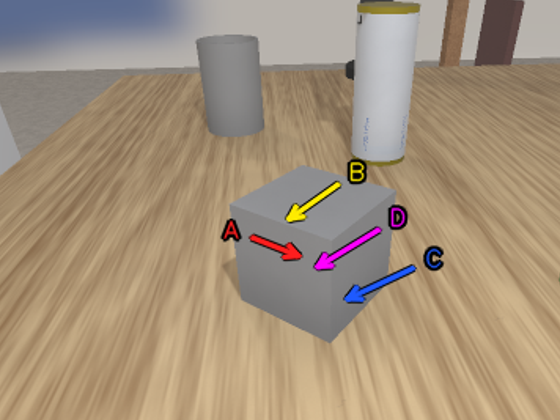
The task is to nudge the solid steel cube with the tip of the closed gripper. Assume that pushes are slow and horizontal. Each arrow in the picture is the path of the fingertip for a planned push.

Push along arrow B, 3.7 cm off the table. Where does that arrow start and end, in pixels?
From (337, 184) to (289, 218)

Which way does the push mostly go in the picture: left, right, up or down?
left

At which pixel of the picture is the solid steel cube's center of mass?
(315, 247)

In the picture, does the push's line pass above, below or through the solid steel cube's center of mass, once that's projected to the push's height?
Above it

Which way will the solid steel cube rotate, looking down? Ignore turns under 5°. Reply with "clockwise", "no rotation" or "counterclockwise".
counterclockwise
